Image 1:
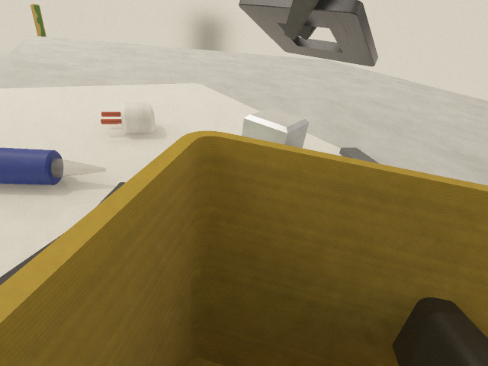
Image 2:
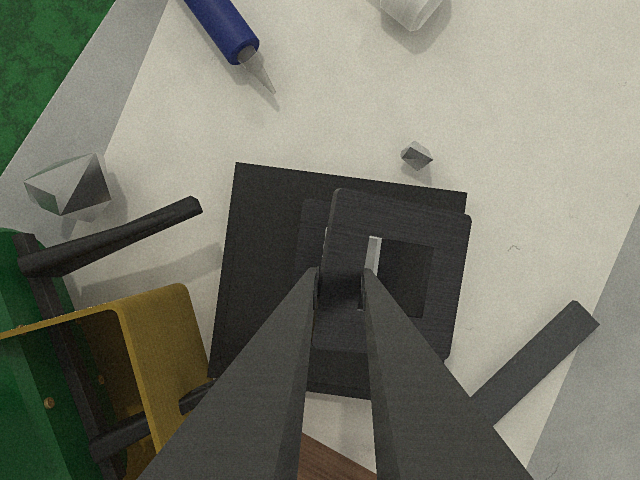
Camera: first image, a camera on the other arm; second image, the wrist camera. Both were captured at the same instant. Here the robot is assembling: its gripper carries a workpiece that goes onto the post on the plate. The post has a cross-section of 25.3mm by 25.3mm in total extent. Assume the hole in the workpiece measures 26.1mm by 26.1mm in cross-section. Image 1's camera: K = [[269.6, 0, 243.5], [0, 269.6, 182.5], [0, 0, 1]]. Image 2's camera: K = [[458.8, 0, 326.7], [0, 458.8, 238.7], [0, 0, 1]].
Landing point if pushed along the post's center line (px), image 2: [380, 269]
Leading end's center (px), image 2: [390, 276]

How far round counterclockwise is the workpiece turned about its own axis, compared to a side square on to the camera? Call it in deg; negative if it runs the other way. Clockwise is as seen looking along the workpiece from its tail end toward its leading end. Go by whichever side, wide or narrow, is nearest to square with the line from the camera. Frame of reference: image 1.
-27

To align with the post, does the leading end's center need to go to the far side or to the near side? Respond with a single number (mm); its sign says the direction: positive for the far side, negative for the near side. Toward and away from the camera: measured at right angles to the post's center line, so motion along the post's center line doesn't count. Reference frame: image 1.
-12

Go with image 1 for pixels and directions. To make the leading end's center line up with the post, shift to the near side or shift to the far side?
Near side
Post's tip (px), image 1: [278, 116]
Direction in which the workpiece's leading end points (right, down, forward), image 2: [-0.34, -0.04, 0.94]
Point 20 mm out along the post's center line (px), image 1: [285, 76]

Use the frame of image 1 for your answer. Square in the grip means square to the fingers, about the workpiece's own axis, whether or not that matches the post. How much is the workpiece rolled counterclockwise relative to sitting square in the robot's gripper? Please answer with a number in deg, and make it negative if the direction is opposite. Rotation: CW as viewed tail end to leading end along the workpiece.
-10
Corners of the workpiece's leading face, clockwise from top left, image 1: [236, 4], [356, 13], [375, 67], [285, 52]

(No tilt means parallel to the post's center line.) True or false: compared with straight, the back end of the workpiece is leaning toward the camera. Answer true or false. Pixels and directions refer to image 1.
false

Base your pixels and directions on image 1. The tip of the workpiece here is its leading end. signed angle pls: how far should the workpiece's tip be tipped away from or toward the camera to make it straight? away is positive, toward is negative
+19°

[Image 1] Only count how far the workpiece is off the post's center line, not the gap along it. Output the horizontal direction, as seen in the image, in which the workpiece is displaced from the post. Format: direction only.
right

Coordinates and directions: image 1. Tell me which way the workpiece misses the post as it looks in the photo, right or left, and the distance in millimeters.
Right, 8 millimeters
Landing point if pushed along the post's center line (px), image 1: [294, 113]

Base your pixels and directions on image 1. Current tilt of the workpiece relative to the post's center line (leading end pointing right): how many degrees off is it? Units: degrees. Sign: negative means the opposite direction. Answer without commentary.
-8
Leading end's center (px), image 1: [310, 38]
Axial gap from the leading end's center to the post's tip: 37 mm

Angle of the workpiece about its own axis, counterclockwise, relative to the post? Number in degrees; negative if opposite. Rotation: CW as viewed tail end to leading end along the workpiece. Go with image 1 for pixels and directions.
-2
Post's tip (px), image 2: [350, 259]

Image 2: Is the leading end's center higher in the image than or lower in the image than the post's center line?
Lower
